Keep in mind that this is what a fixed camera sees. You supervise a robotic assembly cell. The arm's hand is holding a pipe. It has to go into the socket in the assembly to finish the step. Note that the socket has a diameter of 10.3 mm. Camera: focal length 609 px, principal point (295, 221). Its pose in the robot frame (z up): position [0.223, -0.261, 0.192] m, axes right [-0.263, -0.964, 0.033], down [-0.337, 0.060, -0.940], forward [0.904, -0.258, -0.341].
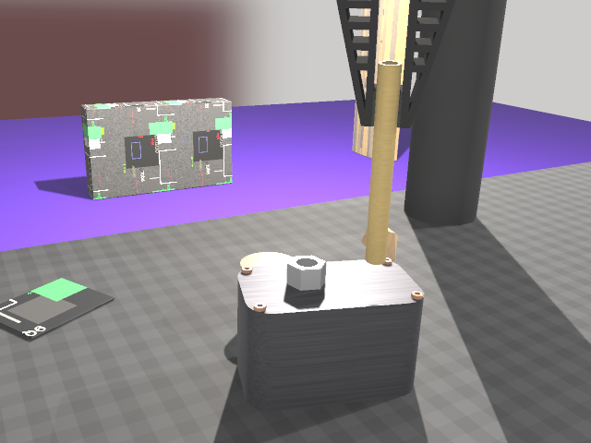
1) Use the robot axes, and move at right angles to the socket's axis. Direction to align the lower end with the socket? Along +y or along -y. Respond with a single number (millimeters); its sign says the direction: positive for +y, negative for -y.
31.3
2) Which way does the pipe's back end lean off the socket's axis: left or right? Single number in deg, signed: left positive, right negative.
1
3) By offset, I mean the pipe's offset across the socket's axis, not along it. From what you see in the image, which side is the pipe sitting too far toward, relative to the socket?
The right
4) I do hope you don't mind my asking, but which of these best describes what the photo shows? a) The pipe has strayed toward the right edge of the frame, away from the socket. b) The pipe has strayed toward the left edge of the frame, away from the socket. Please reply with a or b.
a
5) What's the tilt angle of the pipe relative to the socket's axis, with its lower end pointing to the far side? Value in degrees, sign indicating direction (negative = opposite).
8
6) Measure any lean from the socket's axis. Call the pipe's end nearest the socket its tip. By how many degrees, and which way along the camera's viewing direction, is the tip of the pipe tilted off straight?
8° away from the camera
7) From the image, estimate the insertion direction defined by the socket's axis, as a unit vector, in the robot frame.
[0.00, 0.00, -1.00]
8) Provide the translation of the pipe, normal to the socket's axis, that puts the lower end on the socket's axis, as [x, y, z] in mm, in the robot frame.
[9.2, 31.3, 0.0]
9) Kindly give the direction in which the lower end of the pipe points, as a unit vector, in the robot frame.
[0.12, -0.07, -0.99]
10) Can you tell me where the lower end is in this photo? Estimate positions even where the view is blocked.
(375, 259)
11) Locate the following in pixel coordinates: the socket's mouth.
(306, 262)
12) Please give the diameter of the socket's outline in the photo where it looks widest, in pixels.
21 px
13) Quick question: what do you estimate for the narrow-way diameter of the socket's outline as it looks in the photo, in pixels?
9 px
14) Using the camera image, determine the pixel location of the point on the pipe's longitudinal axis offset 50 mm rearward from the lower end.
(382, 162)
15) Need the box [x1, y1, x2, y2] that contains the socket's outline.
[296, 258, 317, 266]
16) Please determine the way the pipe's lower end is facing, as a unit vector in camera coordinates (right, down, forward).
[0.00, 0.88, 0.47]
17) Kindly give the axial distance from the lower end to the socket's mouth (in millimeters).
2.8 mm
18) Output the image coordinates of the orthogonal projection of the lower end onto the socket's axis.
(307, 256)
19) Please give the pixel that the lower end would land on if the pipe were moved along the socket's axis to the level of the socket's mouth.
(375, 265)
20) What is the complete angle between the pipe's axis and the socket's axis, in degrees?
8°
